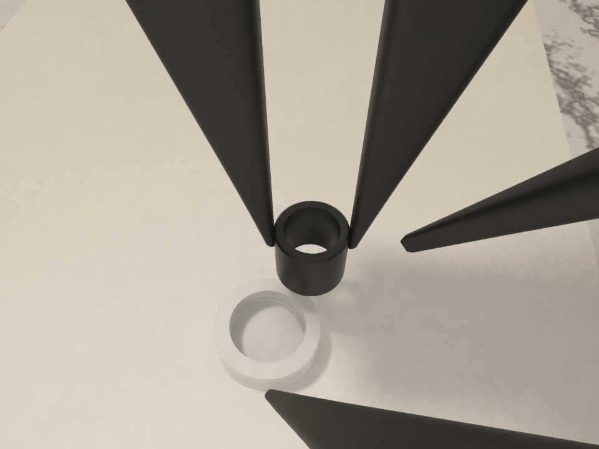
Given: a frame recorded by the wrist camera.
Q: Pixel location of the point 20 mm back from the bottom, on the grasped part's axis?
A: (311, 231)
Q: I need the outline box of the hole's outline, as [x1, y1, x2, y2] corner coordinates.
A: [229, 290, 306, 362]
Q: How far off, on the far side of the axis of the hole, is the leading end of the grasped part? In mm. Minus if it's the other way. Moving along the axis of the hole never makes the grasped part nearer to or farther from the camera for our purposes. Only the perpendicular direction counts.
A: +17.9
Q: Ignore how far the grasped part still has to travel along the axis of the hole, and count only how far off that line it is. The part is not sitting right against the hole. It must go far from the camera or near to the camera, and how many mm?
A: Near to the camera, by 17.9 mm.
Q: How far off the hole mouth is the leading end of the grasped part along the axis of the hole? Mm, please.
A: 12.7 mm
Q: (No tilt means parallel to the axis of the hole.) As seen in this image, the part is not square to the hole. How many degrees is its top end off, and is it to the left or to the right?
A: 5 degrees, to the left
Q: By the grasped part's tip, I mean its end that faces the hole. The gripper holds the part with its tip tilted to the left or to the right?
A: The tip is tilted to the right.
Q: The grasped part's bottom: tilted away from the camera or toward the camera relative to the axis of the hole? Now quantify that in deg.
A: 0°
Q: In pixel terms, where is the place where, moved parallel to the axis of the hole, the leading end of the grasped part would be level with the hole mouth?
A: (306, 283)
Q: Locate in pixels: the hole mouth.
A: (268, 325)
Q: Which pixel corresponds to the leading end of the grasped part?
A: (310, 265)
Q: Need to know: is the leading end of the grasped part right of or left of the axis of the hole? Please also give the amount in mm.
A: Right, 10.9 mm
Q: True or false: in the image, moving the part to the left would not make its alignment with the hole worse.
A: True
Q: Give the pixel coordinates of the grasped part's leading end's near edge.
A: (306, 296)
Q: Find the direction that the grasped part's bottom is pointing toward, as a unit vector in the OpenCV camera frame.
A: [-0.01, 0.57, 0.82]
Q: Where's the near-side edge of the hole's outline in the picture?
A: (261, 362)
